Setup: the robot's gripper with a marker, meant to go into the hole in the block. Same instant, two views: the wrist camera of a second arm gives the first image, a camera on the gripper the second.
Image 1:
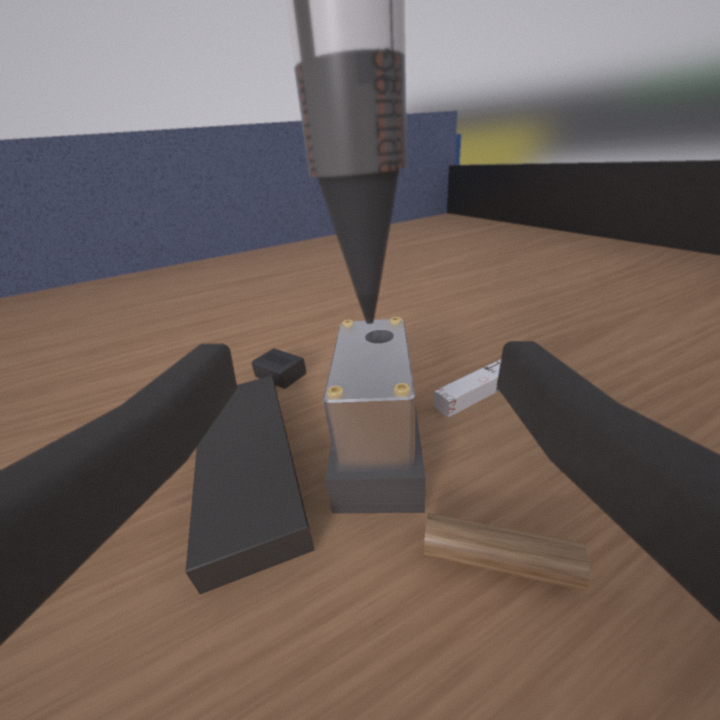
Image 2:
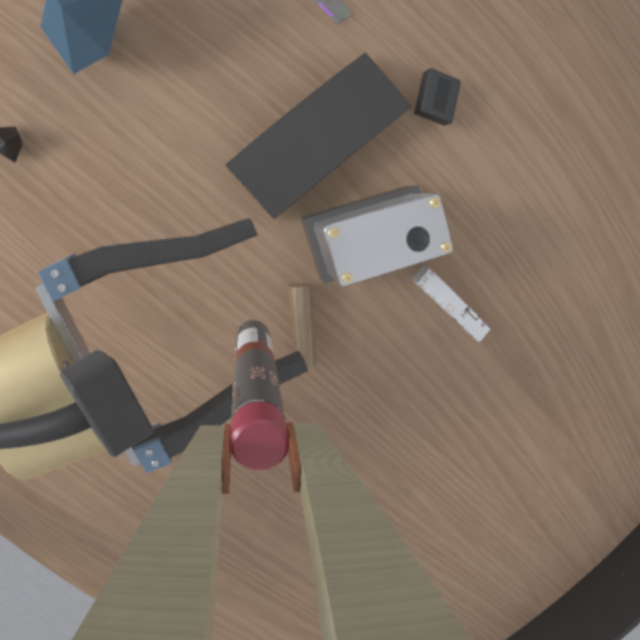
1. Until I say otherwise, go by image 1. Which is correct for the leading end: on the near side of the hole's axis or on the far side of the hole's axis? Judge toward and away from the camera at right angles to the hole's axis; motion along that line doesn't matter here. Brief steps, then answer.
Image 1: leading end at [369, 322], hole at [379, 336]
Image 2: leading end at [251, 321], hole at [418, 239]
Let g be the gap along the axis, d the offset away from image 1's camera, and s the offset to the right in image 1
s ≈ -2.5 mm
In image 1 it looks 2.8 mm out along the axis: 0.89 g + 0.46 d = 2.8
In image 2 it looks -69.1 mm out along the axis: 0.37 g + 0.79 d + 0.49 s = -69.1
Solving: g = 62.7 mm, d = -115.3 mm
Answer: Near side
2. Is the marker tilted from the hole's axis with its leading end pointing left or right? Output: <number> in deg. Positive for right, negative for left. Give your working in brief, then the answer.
Leading end at [369, 322]
30 mm back along its center line: [355, 140]
If it were straight, that would be at [355, 140]
The difference has a component of 0.0 px right
At about 6.71 px/mm, that's 0.0 / 6.71 = 0.0 mm
Its tail end leans asin(0.0 / 30) = 0° that way
Answer: 0
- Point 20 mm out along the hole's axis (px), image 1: [377, 303]
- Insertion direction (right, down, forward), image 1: [0.09, 0.85, 0.52]
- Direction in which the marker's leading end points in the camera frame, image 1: [0.09, 0.85, 0.52]
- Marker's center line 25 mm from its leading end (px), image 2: [252, 335]
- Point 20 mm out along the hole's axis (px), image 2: [429, 242]
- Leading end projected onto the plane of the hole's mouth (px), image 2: [250, 296]
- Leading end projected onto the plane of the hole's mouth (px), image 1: [385, 520]
